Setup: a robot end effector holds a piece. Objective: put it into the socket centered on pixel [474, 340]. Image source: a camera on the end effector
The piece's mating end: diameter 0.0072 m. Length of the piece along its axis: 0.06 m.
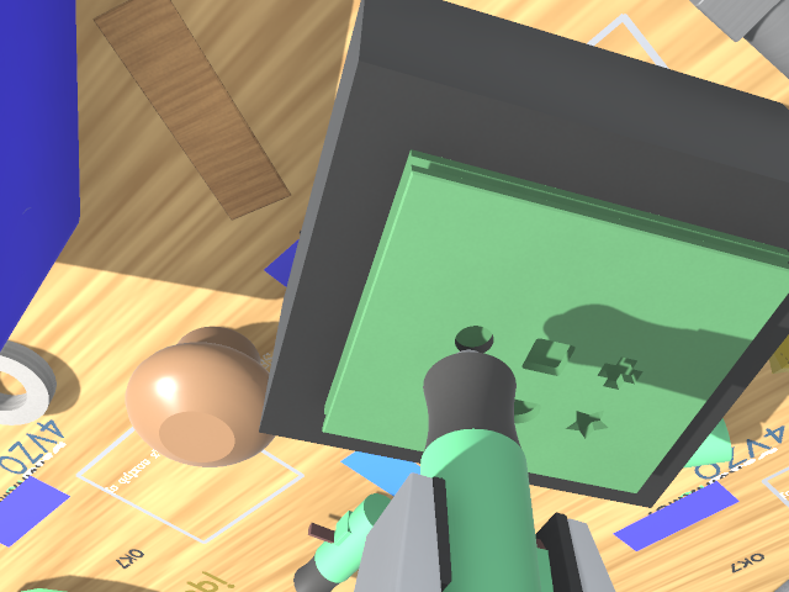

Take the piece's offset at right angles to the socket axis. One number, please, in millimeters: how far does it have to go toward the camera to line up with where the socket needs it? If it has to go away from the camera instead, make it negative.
-11.4 mm
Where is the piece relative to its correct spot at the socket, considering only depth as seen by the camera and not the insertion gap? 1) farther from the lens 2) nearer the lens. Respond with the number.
2
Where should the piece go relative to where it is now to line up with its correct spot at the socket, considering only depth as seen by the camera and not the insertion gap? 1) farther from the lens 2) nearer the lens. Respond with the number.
1
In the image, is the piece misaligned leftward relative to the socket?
Yes
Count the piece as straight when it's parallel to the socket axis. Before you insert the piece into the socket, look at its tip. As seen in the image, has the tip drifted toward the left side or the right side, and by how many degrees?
The right side, 2 degrees
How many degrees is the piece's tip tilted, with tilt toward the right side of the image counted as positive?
2°
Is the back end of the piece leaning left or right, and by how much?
Left, 2°
